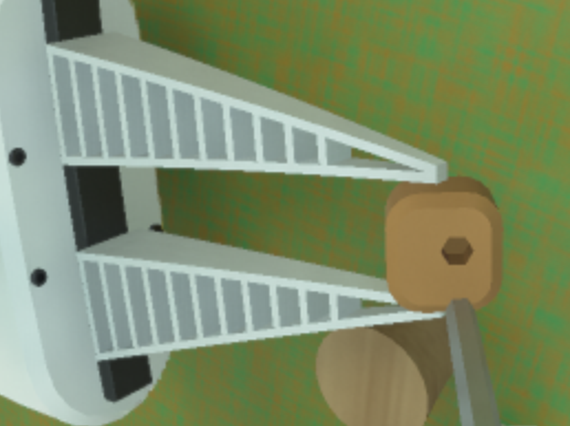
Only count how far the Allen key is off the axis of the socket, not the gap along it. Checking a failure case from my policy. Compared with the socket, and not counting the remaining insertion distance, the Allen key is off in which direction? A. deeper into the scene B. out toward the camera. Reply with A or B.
A
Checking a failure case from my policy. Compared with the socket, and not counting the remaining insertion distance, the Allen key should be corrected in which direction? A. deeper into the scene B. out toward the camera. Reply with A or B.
B
